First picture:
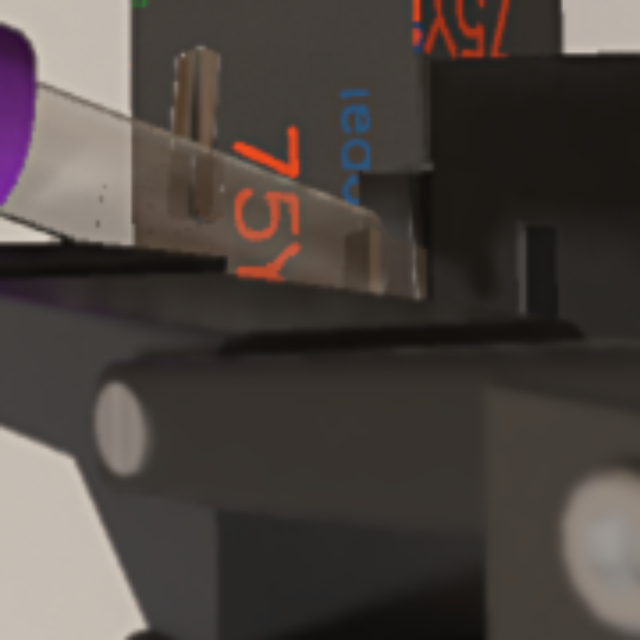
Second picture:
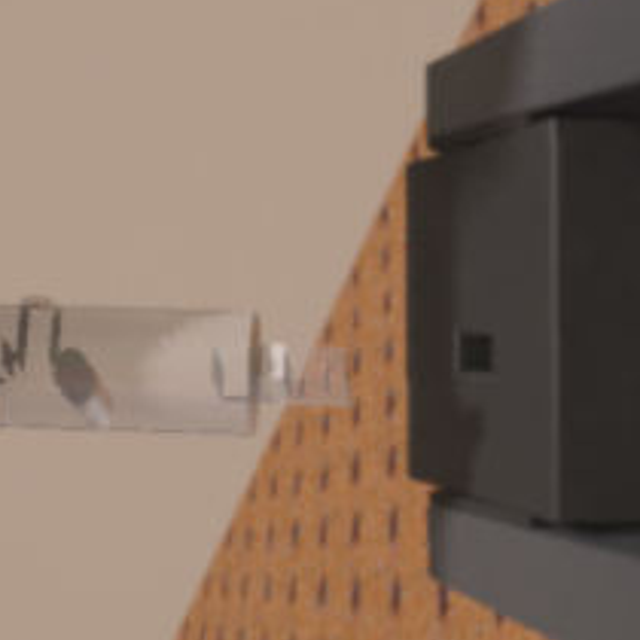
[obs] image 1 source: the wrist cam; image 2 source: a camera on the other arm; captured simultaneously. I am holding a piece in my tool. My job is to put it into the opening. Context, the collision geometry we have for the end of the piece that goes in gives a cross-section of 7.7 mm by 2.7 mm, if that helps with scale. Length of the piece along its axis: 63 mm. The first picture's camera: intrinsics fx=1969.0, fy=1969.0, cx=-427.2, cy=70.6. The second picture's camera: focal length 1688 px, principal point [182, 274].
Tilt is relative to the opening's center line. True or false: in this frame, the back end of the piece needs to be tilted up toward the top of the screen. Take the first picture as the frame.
False

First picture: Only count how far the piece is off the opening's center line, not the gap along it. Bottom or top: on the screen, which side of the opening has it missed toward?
bottom

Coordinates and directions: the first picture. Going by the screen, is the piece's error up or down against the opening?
The error is down on the screen.

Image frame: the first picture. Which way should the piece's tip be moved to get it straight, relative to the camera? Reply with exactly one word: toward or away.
toward

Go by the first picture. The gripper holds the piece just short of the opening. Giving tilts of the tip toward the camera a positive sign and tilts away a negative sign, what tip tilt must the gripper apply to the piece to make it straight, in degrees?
+4°

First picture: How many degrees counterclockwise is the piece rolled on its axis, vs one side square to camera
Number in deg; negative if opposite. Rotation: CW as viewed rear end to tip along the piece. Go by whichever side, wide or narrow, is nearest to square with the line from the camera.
28

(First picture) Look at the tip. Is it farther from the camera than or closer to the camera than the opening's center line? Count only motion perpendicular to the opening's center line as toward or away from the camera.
Farther

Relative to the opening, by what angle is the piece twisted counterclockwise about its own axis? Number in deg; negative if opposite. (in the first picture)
17

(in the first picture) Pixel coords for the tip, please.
[413, 298]

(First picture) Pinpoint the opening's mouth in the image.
[537, 277]

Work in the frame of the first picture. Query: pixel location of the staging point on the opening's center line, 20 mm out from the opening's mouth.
[335, 285]

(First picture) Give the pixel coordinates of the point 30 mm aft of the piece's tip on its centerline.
[114, 185]

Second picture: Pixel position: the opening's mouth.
[472, 354]

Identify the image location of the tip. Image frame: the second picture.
[348, 376]

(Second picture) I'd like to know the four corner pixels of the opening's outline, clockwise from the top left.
[455, 334], [490, 335], [491, 375], [456, 372]

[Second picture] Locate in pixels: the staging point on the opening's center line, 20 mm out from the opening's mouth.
[234, 355]

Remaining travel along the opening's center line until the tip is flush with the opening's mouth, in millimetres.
11.0 mm

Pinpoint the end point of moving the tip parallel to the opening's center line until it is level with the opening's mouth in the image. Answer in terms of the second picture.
[479, 375]

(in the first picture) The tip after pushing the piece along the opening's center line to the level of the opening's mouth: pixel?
[521, 293]

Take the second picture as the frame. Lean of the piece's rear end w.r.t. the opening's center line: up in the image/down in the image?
Up

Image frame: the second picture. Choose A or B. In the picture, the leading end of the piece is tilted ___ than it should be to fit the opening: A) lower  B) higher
A

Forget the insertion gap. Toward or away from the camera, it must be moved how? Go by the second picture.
Away from the camera

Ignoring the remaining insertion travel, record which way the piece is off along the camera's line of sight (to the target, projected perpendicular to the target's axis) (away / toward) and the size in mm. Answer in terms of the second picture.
Toward, 1.4 mm
